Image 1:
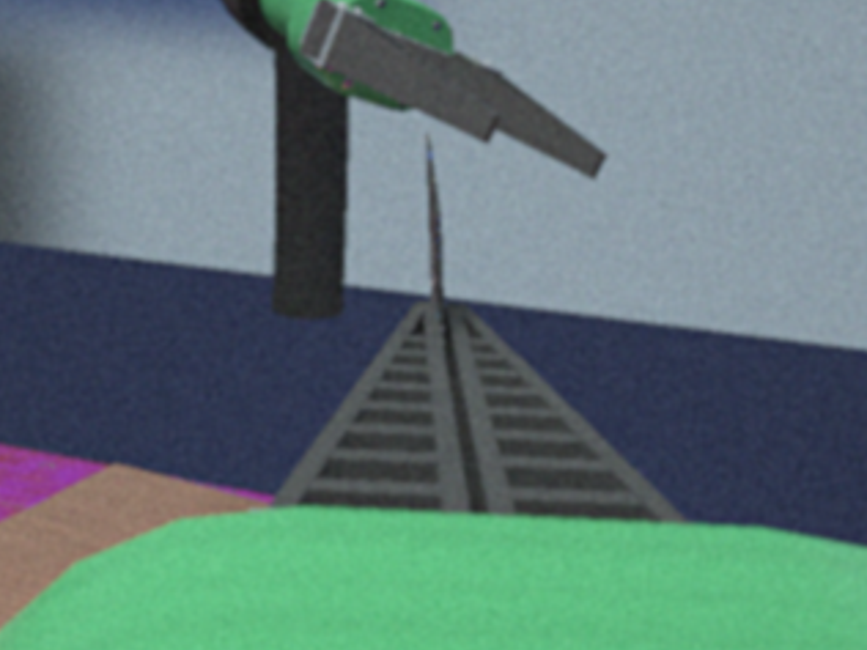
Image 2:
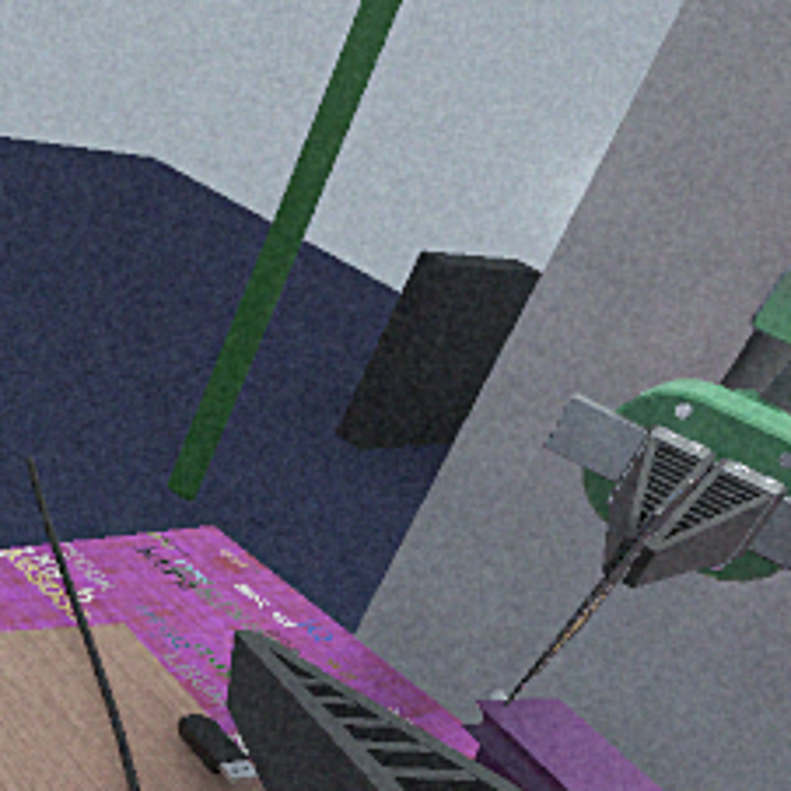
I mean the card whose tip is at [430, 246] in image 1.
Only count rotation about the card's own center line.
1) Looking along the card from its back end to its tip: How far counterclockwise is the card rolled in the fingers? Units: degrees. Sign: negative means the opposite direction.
+4.8
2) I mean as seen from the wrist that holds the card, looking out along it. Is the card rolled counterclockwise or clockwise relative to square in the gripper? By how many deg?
4.8° counterclockwise
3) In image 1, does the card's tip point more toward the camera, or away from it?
Away
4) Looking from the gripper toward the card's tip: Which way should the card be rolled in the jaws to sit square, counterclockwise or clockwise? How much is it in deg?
4.8° clockwise
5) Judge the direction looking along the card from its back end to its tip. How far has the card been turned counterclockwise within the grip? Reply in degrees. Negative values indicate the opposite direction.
+4.8
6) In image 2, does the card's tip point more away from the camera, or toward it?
Toward
